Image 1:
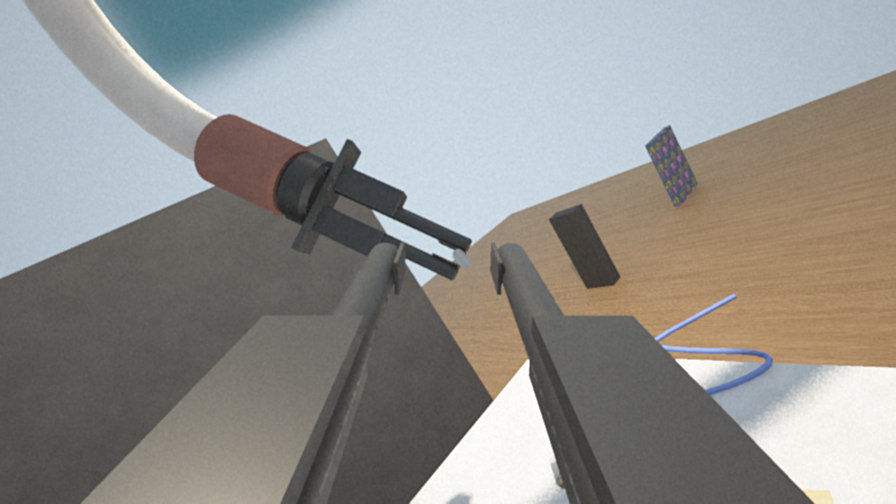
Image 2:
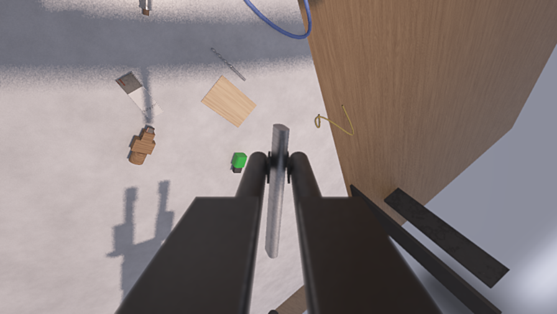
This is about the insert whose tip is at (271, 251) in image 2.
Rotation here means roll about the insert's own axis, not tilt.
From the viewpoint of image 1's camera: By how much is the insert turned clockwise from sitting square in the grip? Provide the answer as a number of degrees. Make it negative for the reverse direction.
23
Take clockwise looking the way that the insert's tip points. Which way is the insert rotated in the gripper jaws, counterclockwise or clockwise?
Counterclockwise
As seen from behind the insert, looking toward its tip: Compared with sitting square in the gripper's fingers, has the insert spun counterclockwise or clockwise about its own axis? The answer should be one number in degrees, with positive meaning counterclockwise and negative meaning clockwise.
23
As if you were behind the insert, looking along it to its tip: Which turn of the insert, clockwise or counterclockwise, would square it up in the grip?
Clockwise
